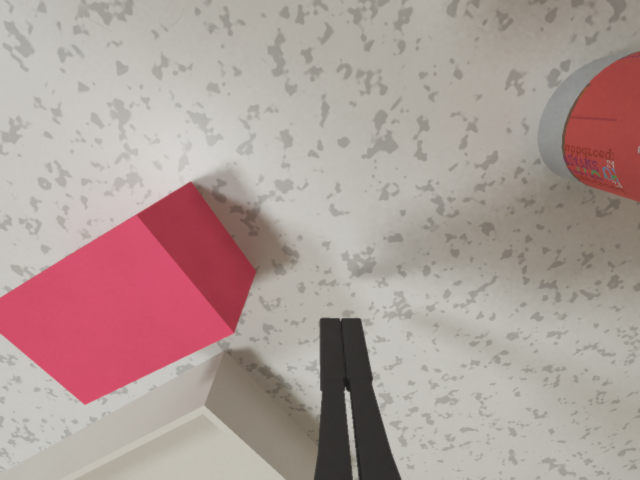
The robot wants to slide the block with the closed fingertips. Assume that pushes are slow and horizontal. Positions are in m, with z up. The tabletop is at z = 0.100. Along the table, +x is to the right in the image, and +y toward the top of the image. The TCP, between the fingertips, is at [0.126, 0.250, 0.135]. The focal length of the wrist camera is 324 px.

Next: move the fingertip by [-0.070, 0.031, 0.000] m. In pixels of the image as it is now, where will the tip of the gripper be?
[152, 257]

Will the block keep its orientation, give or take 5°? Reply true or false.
false

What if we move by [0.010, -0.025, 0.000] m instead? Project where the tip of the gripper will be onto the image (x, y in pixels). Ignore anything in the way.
[361, 370]

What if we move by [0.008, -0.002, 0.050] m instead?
[383, 448]

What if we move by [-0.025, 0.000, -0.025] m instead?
[284, 291]

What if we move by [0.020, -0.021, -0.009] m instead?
[381, 348]

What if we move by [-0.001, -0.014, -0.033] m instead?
[332, 306]

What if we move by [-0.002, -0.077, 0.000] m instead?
[332, 450]
